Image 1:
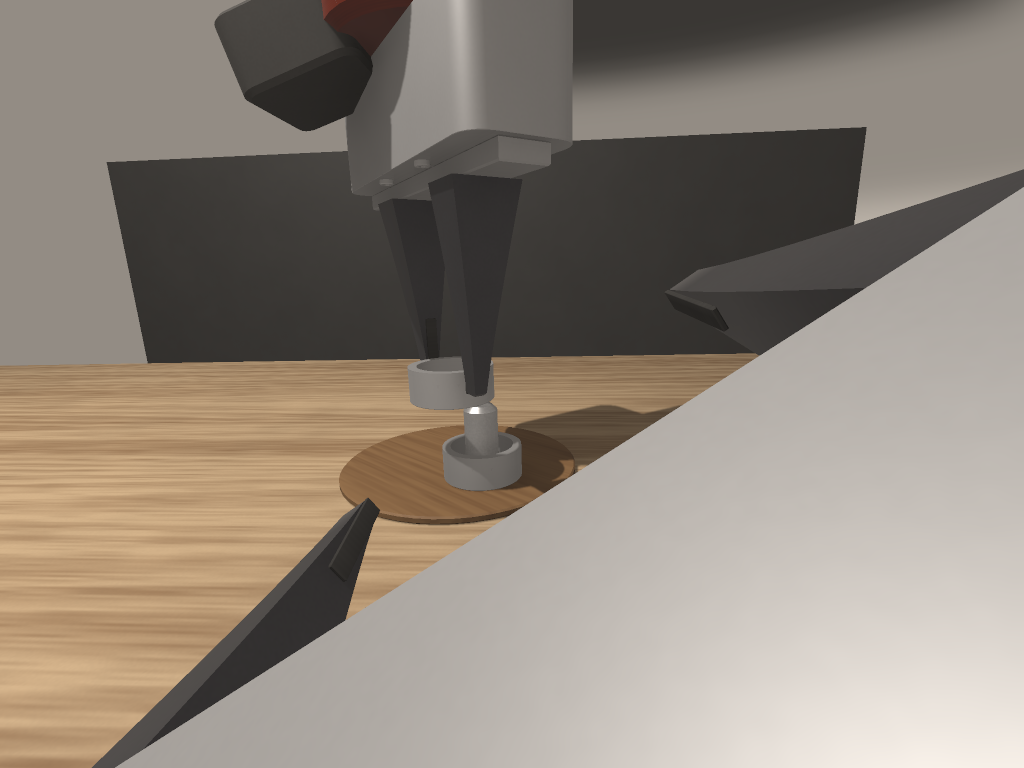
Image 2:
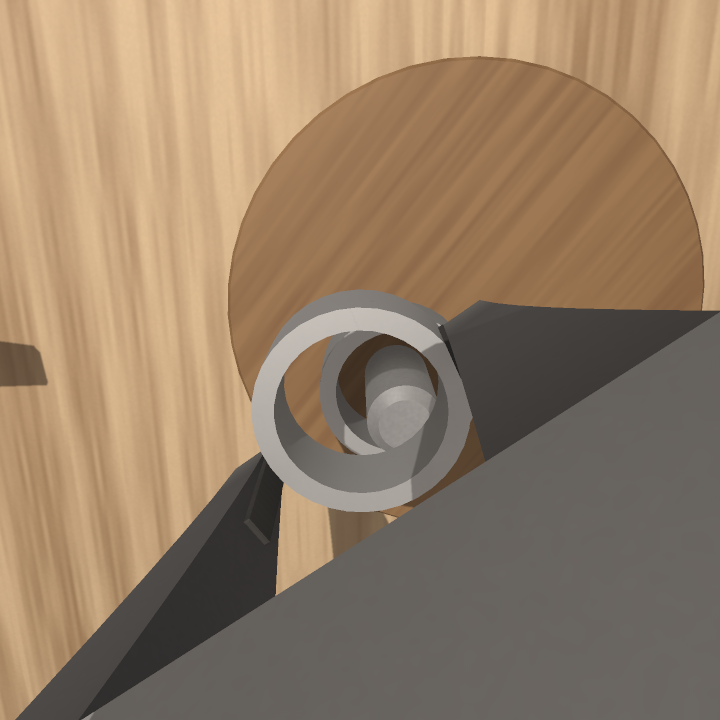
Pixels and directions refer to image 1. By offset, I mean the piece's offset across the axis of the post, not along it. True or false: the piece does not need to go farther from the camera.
False
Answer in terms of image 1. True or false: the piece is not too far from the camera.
True
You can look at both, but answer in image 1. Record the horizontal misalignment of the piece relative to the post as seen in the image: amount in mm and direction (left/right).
10.5 mm left
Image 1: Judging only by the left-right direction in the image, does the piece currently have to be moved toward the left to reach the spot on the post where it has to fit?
No
